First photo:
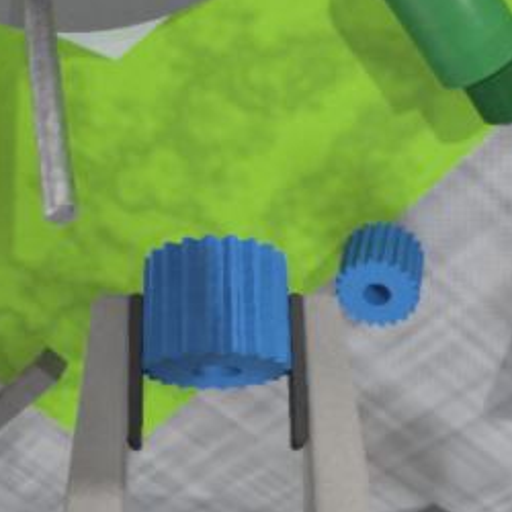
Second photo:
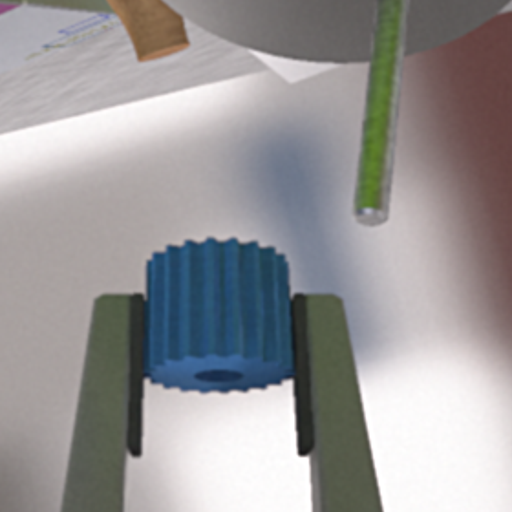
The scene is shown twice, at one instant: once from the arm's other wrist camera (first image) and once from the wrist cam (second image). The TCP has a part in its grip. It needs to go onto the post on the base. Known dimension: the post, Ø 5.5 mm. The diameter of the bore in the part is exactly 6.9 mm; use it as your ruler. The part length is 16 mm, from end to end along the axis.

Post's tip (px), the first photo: (62, 217)
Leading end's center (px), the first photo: (215, 263)
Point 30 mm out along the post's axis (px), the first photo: (88, 410)
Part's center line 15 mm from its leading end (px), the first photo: (216, 363)
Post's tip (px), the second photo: (369, 220)
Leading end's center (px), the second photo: (217, 266)
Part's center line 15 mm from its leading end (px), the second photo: (218, 366)
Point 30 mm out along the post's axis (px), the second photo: (348, 419)
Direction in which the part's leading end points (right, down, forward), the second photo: [0.00, -0.90, 0.43]
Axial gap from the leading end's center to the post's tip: 11 mm
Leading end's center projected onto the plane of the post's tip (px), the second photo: (229, 196)
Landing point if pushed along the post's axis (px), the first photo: (200, 196)
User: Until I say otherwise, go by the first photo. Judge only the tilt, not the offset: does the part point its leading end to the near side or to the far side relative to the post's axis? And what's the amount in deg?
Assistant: Near side, 1 deg
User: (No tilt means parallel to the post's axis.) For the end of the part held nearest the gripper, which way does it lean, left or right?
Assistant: left
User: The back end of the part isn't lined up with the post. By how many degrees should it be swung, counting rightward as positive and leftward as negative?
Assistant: +10°
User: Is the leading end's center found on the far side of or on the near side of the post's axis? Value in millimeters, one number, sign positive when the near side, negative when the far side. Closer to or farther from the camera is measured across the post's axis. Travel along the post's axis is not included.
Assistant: -1
